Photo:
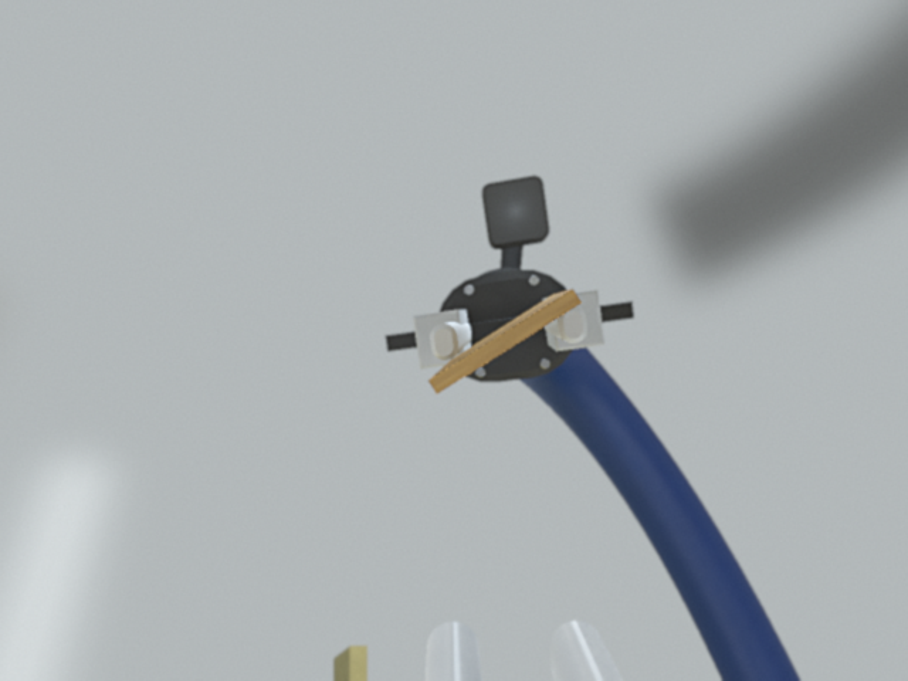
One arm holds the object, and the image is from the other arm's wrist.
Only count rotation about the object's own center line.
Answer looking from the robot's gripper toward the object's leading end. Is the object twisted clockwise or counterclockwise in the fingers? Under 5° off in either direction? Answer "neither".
Clockwise
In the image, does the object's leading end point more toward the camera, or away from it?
Toward
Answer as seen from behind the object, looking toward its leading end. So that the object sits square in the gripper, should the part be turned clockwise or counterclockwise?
Counterclockwise
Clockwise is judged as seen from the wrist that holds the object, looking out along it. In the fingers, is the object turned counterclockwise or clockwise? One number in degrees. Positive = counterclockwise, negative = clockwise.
-24.8
